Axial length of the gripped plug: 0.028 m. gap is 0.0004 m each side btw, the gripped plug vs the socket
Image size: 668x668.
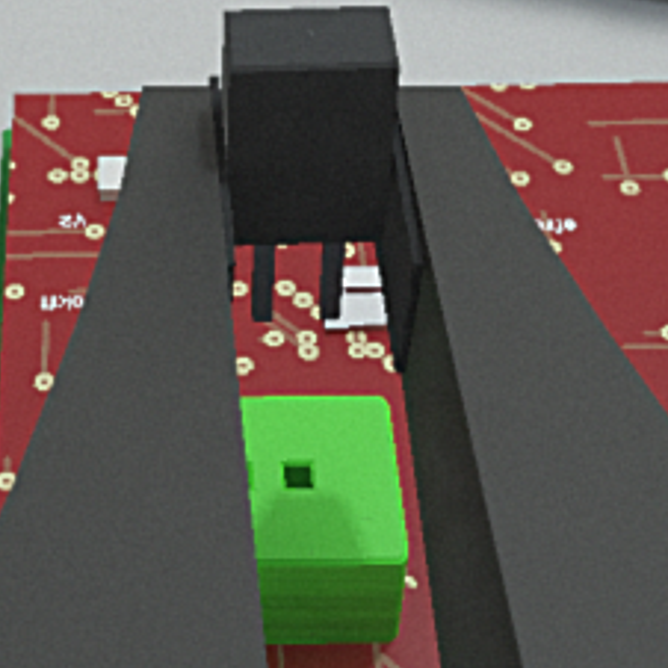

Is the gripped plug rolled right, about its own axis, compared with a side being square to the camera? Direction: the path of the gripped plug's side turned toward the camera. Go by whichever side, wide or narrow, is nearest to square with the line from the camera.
Yes

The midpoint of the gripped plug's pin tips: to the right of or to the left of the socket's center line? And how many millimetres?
1.6 mm right

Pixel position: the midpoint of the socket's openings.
x=267, y=475

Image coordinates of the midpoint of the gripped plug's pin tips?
x=295, y=313

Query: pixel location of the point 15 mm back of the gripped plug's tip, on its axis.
x=302, y=175

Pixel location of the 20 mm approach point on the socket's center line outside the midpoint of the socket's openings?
x=273, y=318

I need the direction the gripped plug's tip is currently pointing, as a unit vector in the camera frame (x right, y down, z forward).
[0.04, 0.77, 0.64]

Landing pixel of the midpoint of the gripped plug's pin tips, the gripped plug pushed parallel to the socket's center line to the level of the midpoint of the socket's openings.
x=286, y=478
